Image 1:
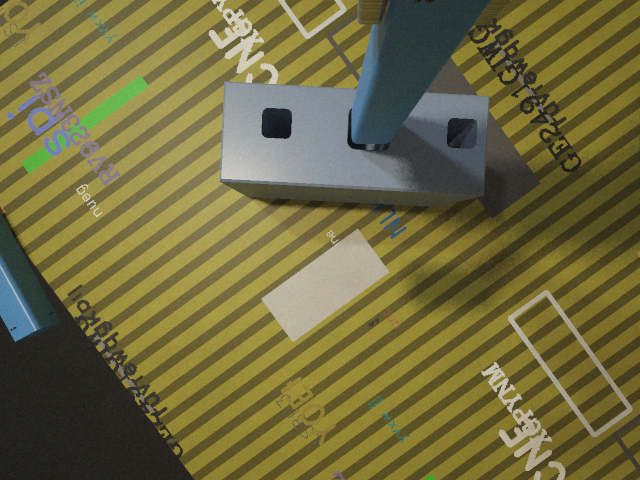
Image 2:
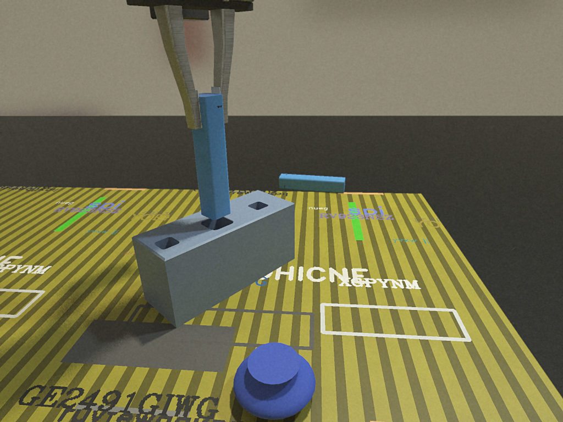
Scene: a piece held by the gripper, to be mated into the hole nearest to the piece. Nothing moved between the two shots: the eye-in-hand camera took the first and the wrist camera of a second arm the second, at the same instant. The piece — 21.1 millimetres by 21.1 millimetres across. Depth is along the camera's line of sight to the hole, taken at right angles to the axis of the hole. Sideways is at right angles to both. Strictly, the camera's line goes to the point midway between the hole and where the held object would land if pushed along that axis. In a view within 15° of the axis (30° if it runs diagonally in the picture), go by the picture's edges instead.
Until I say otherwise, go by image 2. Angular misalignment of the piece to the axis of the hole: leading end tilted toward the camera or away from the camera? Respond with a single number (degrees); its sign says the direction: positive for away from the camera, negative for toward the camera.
0
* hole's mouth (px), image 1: (369, 128)
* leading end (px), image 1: (371, 124)
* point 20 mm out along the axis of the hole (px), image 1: (376, 113)
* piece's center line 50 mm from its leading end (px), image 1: (394, 72)
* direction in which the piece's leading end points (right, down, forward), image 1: [0.00, -0.01, 1.00]
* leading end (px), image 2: (216, 213)
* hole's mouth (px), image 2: (217, 222)
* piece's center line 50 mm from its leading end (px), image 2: (211, 161)
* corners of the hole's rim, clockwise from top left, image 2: (198, 222), (219, 214), (235, 222), (214, 230)
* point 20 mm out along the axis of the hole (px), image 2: (215, 202)
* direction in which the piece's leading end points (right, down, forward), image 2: [0.01, 0.91, 0.42]
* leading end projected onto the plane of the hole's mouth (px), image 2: (216, 221)
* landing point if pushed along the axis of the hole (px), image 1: (368, 130)
